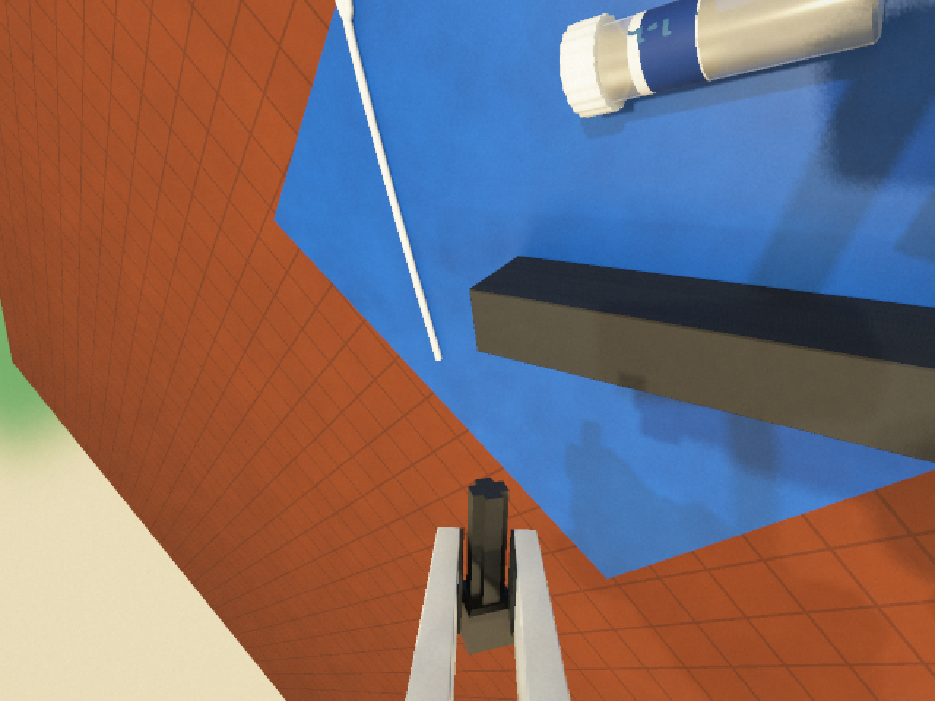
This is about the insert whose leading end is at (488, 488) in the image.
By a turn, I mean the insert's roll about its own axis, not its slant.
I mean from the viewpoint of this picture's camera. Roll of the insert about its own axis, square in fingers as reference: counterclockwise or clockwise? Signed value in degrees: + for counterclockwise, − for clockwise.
19
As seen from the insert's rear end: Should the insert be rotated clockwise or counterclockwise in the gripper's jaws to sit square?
counterclockwise
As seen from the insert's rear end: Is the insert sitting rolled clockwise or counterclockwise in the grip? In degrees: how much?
clockwise, 19°
